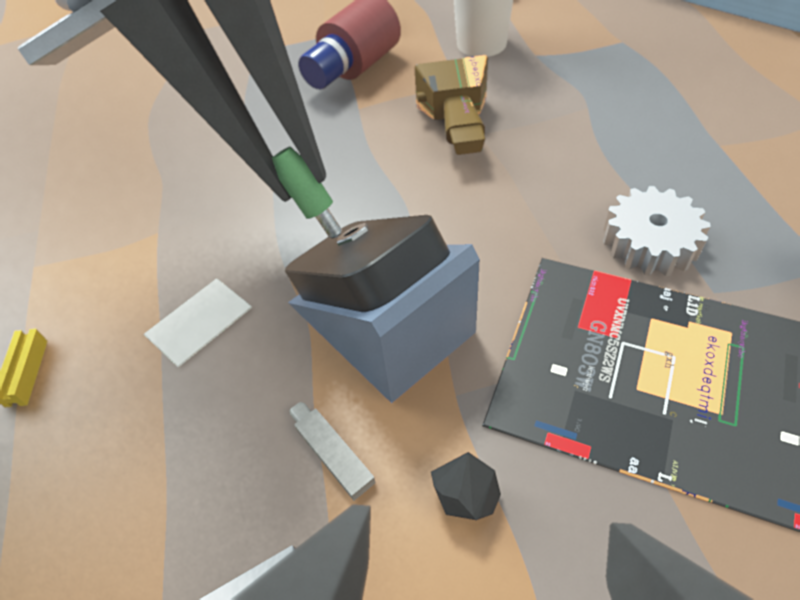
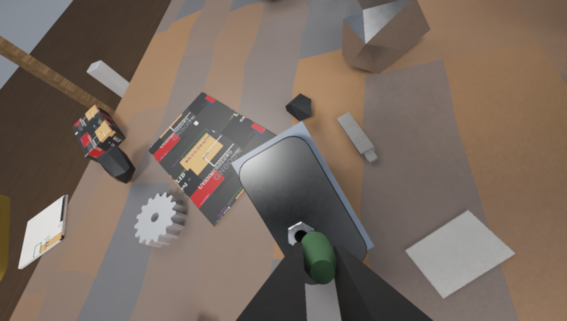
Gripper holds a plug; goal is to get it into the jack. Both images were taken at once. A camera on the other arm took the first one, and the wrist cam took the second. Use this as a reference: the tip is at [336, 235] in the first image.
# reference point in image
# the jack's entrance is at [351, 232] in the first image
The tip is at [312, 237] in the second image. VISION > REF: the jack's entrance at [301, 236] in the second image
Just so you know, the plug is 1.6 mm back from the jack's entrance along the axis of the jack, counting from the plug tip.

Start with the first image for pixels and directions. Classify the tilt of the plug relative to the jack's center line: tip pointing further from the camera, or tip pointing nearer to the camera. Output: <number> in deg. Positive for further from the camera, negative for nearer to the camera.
6
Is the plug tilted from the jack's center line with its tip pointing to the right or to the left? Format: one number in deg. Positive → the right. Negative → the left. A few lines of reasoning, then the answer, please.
Tip at [336, 235]
30 mm back along its center line: [287, 162]
If it were straight, that would be at [291, 158]
The difference has a component of 4.9 px to the left
At about 3.01 px/mm, that's 4.9 / 3.01 = 1.6 mm
Its tail end leans asin(1.6 / 30) = 3° that way, so its tip points to the right
Final answer: 3
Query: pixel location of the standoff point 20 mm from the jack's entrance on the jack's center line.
[322, 181]
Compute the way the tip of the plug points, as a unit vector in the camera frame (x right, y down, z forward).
[0.49, 0.76, 0.43]
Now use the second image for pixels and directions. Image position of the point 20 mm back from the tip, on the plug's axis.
[317, 254]
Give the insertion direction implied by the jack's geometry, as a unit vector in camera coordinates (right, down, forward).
[0.07, -0.11, 0.99]
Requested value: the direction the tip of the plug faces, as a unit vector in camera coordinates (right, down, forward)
[0.03, 0.01, 1.00]
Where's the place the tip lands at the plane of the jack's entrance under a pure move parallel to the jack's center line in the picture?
[312, 235]
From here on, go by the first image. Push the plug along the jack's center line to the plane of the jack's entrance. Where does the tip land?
[338, 239]
